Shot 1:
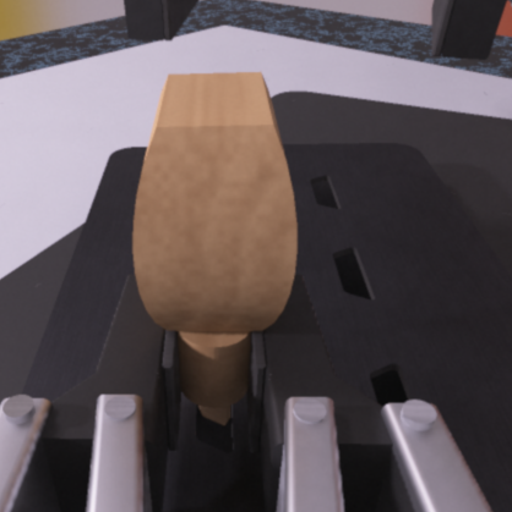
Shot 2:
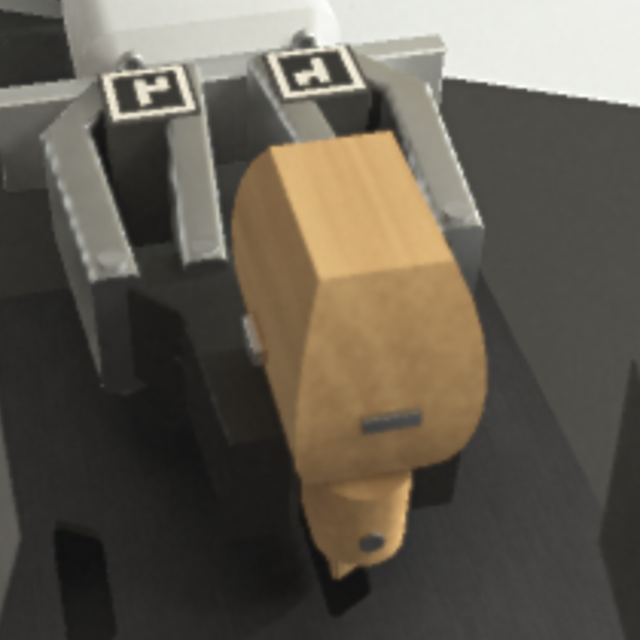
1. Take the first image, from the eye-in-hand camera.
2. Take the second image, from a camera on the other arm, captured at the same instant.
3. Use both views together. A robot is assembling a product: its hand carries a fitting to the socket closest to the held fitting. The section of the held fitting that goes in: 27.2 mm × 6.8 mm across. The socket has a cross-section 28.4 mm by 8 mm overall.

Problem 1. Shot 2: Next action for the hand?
It's lined up and straight, so slide it straight in.
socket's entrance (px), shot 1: (214, 403)
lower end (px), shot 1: (213, 389)
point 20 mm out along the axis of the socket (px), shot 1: (214, 335)
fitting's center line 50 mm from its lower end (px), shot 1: (214, 183)
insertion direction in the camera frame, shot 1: [0.04, 0.80, 0.60]
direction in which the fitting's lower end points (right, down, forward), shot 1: [0.04, 0.80, 0.59]
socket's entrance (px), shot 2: (332, 543)
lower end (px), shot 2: (333, 525)
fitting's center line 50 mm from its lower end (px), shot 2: (351, 290)
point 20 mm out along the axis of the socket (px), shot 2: (337, 462)
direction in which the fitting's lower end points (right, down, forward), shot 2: [0.02, 0.68, 0.73]
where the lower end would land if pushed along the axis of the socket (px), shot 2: (332, 542)
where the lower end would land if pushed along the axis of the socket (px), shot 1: (213, 403)
